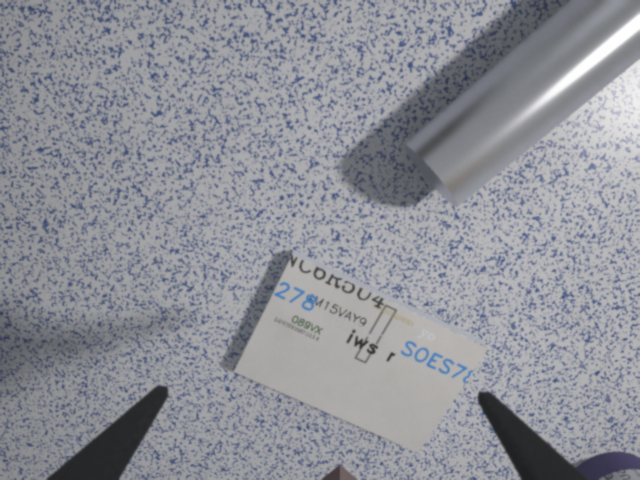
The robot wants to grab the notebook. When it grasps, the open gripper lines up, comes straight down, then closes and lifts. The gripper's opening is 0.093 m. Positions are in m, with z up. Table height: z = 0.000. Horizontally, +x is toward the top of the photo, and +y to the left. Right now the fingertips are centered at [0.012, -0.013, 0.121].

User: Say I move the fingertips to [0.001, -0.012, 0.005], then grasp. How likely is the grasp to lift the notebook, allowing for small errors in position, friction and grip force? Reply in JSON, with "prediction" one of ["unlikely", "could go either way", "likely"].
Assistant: {"prediction": "unlikely"}

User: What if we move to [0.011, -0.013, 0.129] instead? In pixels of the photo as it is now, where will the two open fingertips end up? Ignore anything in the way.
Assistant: [158, 410] and [487, 416]

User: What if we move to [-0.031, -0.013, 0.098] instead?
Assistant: [203, 452] and [446, 457]
